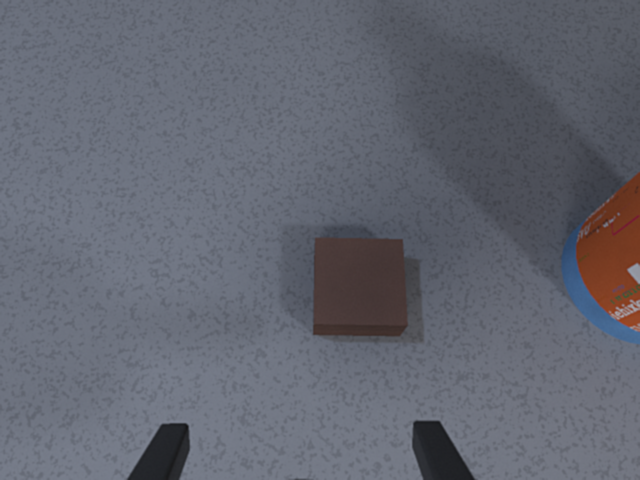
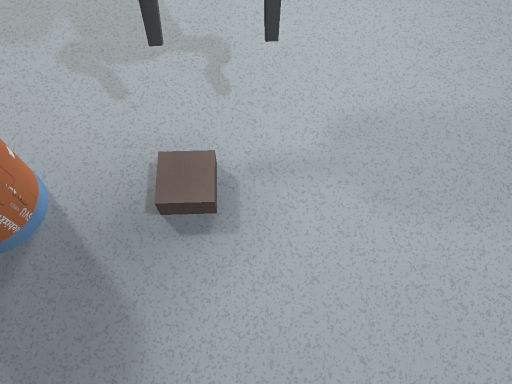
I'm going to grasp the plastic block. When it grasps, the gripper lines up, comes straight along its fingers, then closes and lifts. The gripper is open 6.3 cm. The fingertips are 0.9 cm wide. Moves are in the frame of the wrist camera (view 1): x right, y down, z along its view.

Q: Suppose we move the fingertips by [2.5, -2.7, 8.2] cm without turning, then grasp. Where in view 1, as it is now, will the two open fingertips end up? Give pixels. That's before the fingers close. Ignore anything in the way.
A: [293, 305] and [436, 305]

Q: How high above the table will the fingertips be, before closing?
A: 0.8 cm

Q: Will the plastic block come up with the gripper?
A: Yes
